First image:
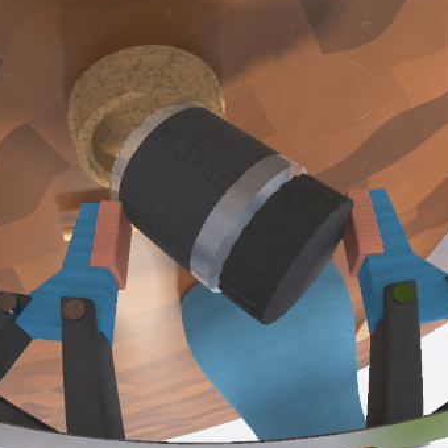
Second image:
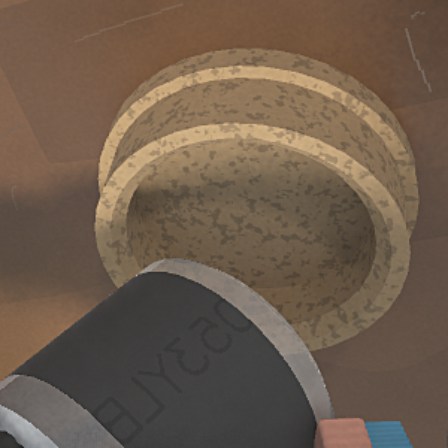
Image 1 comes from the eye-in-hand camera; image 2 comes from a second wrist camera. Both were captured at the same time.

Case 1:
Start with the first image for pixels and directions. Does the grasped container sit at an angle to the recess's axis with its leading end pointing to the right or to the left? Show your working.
Leading end at [158, 157]
30 mm back along its center line: [246, 221]
If it were straight, that would be at [184, 254]
The difference has a component of 70.3 px to the right
At about 4.43 px/mm, that's 70.3 / 4.43 = 15.9 mm
Its rear end leans asin(15.9 / 30) = 32° that way, so its leading end points to the left
Answer: Left
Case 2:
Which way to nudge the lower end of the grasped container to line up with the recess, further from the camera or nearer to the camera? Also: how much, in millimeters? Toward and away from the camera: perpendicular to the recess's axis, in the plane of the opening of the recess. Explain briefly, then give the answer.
The first image: leading end at [158, 157], recess at [154, 146]
The second image: leading end at [233, 360], recess at [245, 249]
Let g be the gap along the axis, d the offset away from the first image's camera, and s the offset to the right in the first image
s ≈ 0.3 mm
In the first image it looks 3.0 mm out along the axis: 0.74 g + 0.67 d = 3.0
In the second image it looks 15.6 mm out along the axis: 0.69 g - 0.72 d + 0.03 s = 15.6
Solving: g = 12.7 mm, d = -9.5 mm
Answer: 9.5 mm further
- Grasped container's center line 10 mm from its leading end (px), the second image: [188, 403]
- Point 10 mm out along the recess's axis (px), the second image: [240, 299]
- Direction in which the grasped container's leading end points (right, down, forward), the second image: [0.71, -0.41, 0.58]
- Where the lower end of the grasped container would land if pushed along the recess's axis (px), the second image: [240, 294]
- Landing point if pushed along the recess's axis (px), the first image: [150, 124]
